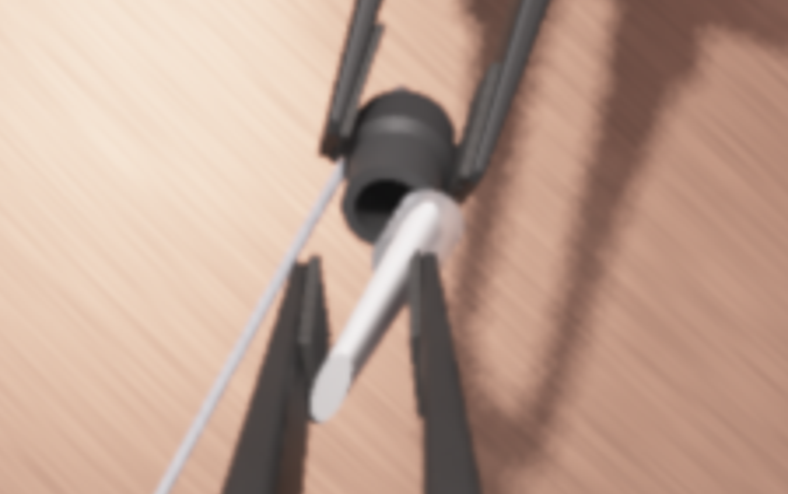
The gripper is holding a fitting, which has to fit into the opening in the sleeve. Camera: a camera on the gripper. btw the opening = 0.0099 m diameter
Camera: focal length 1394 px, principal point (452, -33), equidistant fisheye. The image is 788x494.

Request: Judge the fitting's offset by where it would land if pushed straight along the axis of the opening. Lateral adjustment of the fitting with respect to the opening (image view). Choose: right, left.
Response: Left

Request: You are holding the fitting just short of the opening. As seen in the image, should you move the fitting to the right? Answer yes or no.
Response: No

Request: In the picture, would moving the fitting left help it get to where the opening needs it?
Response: Yes

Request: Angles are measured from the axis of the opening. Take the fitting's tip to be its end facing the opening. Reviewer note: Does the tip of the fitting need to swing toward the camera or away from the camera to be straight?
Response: The tip needs to swing 3° away from the camera.

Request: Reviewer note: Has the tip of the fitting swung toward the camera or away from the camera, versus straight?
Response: The tip has swung 3° toward the camera.

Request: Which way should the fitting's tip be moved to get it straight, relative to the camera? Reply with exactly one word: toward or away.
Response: away

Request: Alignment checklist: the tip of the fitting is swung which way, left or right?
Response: right

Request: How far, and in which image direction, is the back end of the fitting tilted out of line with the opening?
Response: 13° to the left

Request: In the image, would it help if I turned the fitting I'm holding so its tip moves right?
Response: No
